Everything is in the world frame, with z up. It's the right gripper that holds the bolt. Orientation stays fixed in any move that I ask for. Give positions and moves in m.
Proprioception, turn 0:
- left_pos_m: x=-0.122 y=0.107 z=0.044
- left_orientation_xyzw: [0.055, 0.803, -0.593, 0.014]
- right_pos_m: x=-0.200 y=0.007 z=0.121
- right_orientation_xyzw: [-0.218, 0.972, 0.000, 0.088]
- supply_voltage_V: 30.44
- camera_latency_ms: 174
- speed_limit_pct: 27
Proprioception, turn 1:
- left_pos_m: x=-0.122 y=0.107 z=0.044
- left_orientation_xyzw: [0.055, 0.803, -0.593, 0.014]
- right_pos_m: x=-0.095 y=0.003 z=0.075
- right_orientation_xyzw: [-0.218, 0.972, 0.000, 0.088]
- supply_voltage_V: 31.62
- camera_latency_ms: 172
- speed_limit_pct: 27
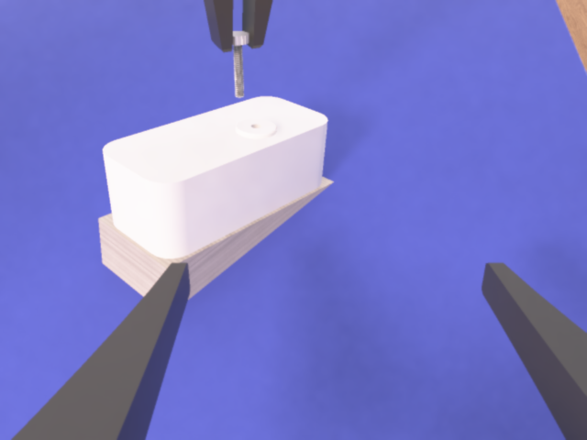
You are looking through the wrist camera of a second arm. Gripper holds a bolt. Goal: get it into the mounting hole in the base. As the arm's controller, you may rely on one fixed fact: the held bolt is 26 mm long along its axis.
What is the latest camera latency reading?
172 ms
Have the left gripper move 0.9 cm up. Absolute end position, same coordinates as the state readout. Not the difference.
x=-0.122 y=0.107 z=0.053
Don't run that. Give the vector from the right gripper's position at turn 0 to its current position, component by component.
x=0.105 y=-0.004 z=-0.046
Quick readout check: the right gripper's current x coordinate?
-0.095
